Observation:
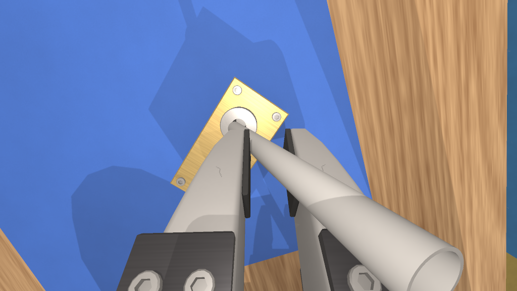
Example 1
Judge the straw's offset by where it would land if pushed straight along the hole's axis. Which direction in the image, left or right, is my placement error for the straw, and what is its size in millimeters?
Left, 2 mm
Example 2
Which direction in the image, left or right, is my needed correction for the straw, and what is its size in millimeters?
Right, 2 mm
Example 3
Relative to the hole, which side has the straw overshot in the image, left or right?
Left
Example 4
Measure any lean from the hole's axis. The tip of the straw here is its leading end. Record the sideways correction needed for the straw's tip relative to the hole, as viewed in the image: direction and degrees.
Right, 16.7°
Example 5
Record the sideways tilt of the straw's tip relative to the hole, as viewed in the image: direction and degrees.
Left, 16.7°
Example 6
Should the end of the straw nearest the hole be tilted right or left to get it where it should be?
right
